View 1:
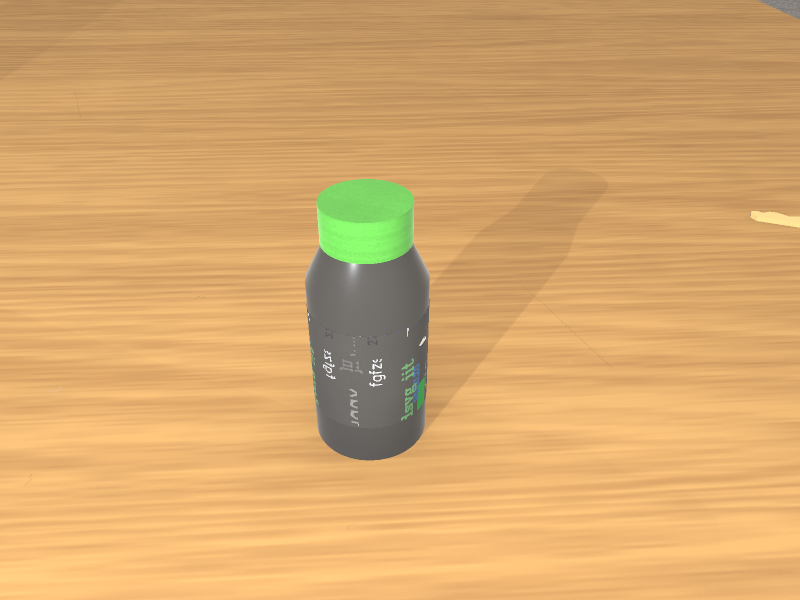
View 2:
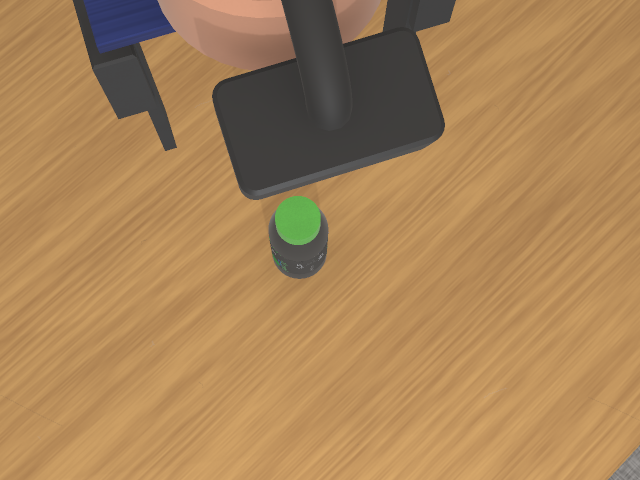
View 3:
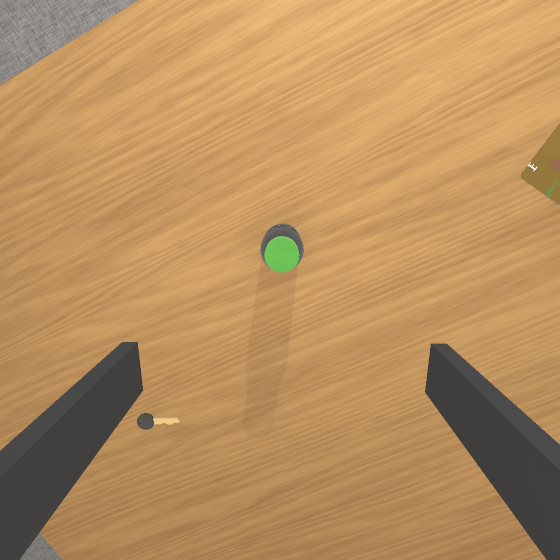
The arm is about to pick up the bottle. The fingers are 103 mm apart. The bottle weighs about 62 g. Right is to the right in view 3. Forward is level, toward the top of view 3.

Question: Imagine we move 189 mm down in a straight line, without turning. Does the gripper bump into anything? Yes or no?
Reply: No
